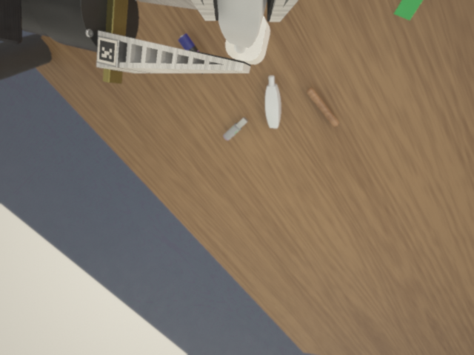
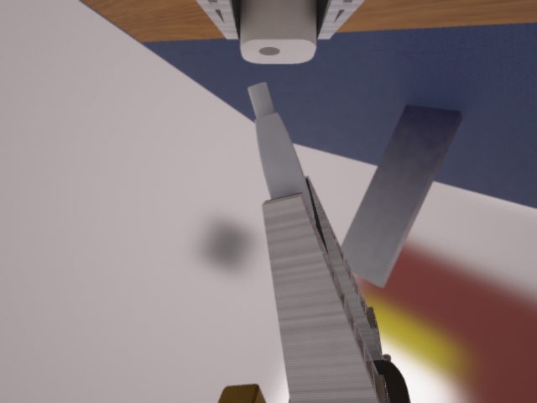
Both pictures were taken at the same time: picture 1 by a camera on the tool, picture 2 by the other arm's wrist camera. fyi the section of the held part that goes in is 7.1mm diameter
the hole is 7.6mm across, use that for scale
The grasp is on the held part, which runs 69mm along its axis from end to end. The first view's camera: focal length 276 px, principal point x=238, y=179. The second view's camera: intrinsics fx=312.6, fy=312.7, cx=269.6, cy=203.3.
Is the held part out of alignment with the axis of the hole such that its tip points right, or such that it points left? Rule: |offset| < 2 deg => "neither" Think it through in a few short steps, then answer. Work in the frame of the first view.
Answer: Tip at x=240, y=47
30 mm back along its center line: x=242, y=17
If it were straight, that would be at x=225, y=35
The difference has a component of 15.8 px right
At about 2.19 px/mm, that's 15.8 / 2.19 = 7.2 mm
Its rear end leans asin(7.2 / 30) = 14° that way, so its tip points left
=> left

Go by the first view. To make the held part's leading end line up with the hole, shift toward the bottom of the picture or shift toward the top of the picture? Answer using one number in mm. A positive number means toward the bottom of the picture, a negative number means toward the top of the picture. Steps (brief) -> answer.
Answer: Tip at x=240, y=47, hole at x=241, y=40
Gap along the axis ≈ 10.8 mm
Pushed straight in, it lands at x=244, y=50
Its miss has a component of 9.7 px toward the bottom of the picture
Scale that way ≈ 1.88 px/mm
Offset = 9.7 / 1.88 = 5.2 mm
=> -5.2

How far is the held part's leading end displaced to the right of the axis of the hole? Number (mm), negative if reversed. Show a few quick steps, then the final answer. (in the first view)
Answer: Tip at x=240, y=47, hole at x=241, y=40
Gap along the axis ≈ 10.8 mm
Pushed straight in, it lands at x=244, y=50
Its miss has a component of 2.9 px right
Scale that way ≈ 1.68 px/mm
Offset = 2.9 / 1.68 = 1.7 mm
=> 1.7

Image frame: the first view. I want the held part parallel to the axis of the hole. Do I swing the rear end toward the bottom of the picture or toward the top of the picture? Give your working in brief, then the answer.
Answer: Tip at x=240, y=47
30 mm back along its center line: x=242, y=17
If it were straight, that would be at x=225, y=35
The difference has a component of 18.5 px toward the top of the picture
At about 2.52 px/mm, that's 18.5 / 2.52 = 7.3 mm
Its rear end leans asin(7.3 / 30) = 14° that way, so its tip points toward the bottom of the picture
=> down

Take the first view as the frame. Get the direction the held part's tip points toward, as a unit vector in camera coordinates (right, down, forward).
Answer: [-0.01, -0.04, 1.00]

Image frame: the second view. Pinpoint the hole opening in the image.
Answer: x=269, y=51

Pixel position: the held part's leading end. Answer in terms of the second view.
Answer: x=256, y=85

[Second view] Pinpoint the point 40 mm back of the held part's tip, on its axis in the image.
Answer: x=287, y=187

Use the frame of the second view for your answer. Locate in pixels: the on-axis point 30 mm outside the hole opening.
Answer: x=269, y=137

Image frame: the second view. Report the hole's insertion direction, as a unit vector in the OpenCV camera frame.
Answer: [0.00, -1.00, -0.09]

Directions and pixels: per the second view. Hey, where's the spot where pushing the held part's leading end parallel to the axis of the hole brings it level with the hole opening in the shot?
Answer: x=256, y=54

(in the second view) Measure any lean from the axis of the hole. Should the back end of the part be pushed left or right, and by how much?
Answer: Left, 17°

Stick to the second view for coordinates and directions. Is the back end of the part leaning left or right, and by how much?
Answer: Right, 17°
